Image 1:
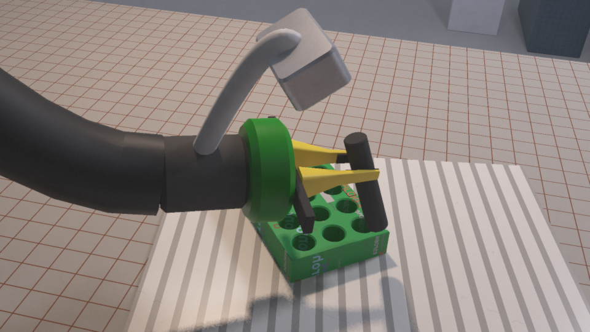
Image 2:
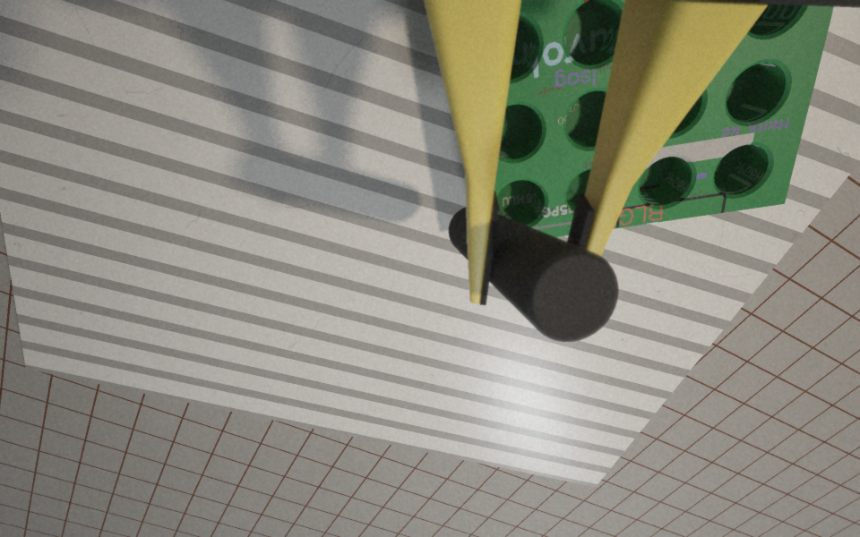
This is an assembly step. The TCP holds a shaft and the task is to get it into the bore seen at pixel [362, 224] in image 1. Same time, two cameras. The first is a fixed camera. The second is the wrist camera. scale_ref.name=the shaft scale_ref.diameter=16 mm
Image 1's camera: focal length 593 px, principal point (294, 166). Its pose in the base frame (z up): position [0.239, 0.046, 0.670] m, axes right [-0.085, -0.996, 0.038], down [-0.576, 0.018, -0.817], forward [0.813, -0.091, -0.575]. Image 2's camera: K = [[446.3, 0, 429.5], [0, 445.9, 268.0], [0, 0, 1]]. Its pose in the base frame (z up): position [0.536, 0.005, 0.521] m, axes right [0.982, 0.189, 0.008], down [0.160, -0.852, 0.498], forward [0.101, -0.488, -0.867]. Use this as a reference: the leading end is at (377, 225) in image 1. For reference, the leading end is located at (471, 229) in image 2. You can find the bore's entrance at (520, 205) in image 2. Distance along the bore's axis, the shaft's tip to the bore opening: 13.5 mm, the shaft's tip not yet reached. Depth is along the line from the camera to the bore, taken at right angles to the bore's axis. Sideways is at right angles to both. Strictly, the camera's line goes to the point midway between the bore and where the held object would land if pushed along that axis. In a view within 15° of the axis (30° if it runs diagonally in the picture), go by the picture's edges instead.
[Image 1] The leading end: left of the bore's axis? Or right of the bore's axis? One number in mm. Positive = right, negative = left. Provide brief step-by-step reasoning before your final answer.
Leading end at (377, 225), bore at (362, 224)
Gap along the axis ≈ 13.5 mm
Pushed straight in, it lands at (375, 239)
Its miss has a component of 14.9 px right
Scale that way ≈ 1.33 px/mm
Offset = 14.9 / 1.33 = 11.2 mm
Final answer: 11.2
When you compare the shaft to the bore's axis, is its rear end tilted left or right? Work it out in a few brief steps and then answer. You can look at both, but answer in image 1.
Leading end at (377, 225)
50 mm back along its center line: (363, 170)
If it were straight, that would be at (386, 170)
The difference has a component of 22.5 px left
At about 1.47 px/mm, that's 22.5 / 1.47 = 15.3 mm
Its rear end leans asin(15.3 / 50) = 18° that way, so its leading end points right
Final answer: left
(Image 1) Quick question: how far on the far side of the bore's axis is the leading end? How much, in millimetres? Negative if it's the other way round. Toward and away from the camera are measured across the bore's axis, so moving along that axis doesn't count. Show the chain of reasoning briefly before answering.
Image 1: leading end at (377, 225), bore at (362, 224)
Image 2: leading end at (471, 229), bore at (520, 205)
Let g be the gap along the axis, d the offset away from image 1's camera, and s the offset to the right in image 1
s ≈ 11.2 mm
In image 1 it looks 0.8 mm out along the axis: 0.77 g + 0.64 d - 0.01 s = 0.8
In image 2 it looks -17.5 mm across the axis (right is positive): 0.56 d - 0.83 s = -17.5
Solving: g = 13.4 mm, d = -14.6 mm
Final answer: -14.6
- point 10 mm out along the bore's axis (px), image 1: (363, 214)
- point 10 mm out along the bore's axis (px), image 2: (525, 216)
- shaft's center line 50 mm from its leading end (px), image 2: (521, 262)
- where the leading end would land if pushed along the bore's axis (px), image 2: (468, 213)
